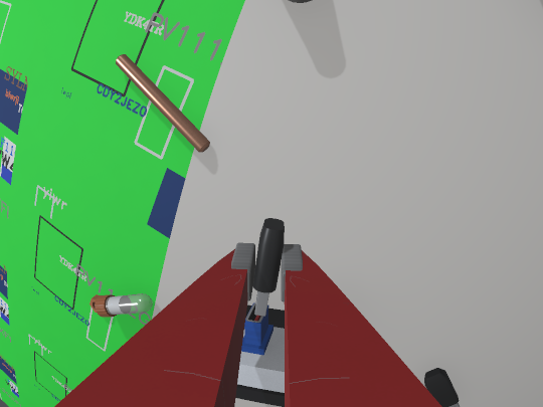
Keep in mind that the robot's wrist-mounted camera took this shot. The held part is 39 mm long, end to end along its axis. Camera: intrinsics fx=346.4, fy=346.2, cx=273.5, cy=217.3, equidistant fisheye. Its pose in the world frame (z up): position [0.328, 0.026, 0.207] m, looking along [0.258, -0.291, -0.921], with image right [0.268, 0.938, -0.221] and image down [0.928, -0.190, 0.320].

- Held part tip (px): x=260, y=307
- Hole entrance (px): x=256, y=312
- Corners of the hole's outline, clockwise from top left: x=255, y=304, x=265, y=306, x=258, y=321, x=247, y=319
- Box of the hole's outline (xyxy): [247, 304, 265, 321]
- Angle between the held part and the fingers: 89°
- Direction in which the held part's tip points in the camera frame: [-0.15, 0.92, 0.35]
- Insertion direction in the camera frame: [-0.02, 0.94, 0.33]
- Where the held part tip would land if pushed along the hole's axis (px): x=260, y=322

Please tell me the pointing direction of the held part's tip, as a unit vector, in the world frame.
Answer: [0.91, -0.42, 0.00]

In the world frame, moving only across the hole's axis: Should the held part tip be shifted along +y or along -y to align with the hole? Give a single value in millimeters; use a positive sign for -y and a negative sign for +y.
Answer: 3.4

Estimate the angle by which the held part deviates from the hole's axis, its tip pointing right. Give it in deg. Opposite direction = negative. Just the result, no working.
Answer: -7

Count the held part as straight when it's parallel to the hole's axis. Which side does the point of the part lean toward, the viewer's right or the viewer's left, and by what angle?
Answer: The viewer's left, 7°

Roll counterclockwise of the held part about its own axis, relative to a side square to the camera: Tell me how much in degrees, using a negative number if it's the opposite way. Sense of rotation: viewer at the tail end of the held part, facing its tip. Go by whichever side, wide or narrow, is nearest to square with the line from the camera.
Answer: 2

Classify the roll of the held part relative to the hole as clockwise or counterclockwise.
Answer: Counterclockwise

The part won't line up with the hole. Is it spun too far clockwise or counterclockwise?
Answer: It's spun 12° too far counterclockwise.

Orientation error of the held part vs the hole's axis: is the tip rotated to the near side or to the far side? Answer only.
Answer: Far side

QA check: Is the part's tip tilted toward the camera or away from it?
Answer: The tip is tilted 2° away from the camera.

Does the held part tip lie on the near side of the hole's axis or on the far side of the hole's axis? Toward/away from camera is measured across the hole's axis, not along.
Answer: Near side

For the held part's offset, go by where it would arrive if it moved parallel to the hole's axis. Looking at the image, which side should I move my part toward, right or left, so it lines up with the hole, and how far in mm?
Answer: Left, 1.7 mm

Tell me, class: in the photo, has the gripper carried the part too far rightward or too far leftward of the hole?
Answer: It has carried it too far rightward.

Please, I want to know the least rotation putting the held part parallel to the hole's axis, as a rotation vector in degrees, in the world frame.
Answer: [0, 0, 8]
